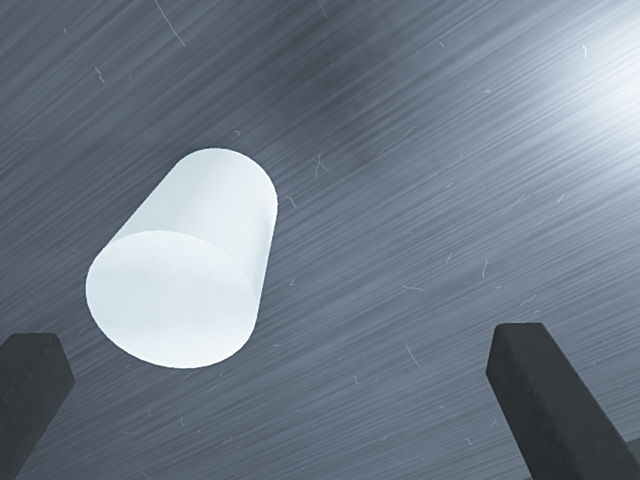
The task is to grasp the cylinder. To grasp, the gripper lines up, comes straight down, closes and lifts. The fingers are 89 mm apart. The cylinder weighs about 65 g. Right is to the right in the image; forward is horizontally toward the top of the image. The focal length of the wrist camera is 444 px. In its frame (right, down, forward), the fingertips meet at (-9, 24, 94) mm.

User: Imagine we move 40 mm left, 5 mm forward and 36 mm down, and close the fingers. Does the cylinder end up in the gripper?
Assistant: Yes
